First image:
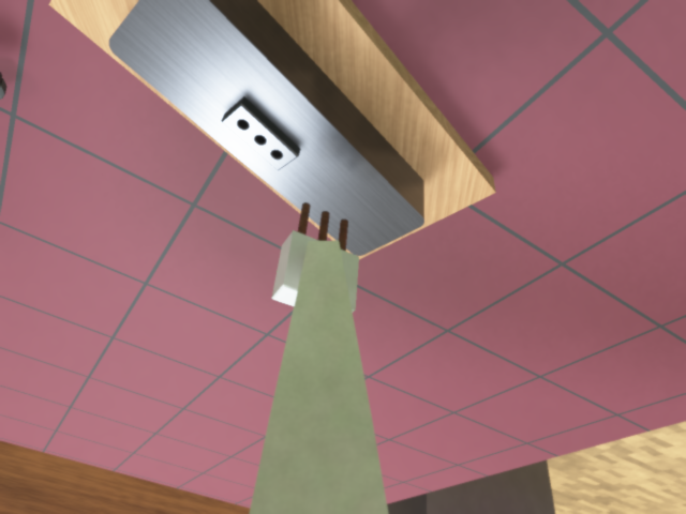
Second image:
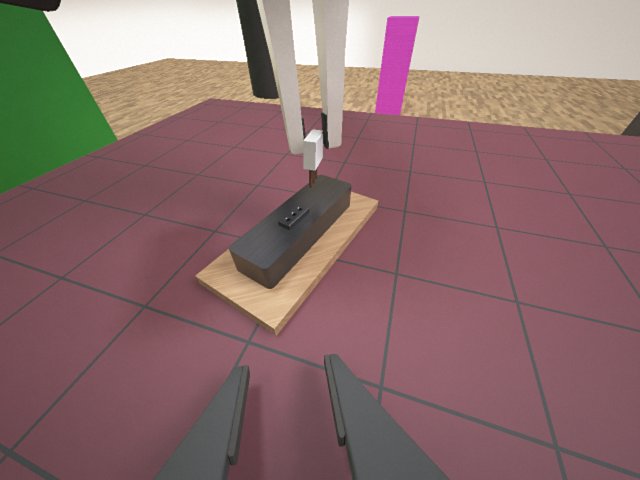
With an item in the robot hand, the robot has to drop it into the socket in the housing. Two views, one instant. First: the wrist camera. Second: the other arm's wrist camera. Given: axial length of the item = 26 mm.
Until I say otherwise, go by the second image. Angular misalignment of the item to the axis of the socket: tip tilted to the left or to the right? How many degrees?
3 degrees left
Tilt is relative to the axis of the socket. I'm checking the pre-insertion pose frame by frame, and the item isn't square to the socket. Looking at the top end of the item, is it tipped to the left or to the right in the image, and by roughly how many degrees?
To the right, about 3°
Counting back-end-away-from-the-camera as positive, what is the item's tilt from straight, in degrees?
2 degrees
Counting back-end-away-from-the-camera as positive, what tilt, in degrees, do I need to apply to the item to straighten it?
-2 degrees
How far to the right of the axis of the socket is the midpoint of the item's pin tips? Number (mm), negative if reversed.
11.4
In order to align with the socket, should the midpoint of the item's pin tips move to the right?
No
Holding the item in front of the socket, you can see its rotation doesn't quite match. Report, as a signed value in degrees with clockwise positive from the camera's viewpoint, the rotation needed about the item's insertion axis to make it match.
+19 degrees
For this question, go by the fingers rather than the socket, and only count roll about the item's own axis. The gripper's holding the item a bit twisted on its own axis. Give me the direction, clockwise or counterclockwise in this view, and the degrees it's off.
Clockwise, 29°
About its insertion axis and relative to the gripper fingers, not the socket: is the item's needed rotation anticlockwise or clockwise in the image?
anticlockwise
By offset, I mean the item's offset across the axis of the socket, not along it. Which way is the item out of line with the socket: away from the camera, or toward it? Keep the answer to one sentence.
It is out of line away from the camera.
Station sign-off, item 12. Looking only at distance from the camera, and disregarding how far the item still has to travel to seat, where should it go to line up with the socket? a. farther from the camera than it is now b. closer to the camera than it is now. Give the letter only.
b
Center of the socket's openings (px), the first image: (260, 140)
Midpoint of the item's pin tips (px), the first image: (325, 213)
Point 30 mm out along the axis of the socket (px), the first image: (226, 236)
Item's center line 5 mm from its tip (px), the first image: (323, 229)
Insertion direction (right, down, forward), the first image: [0.10, -0.75, 0.65]
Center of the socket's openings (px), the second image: (293, 214)
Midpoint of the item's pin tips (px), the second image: (313, 182)
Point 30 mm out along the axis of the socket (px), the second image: (288, 159)
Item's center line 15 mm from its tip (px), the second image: (313, 156)
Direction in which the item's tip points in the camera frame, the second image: [-0.04, 0.75, 0.67]
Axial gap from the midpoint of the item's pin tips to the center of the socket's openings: 7.3 mm
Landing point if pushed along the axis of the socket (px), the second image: (313, 193)
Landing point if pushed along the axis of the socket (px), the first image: (329, 193)
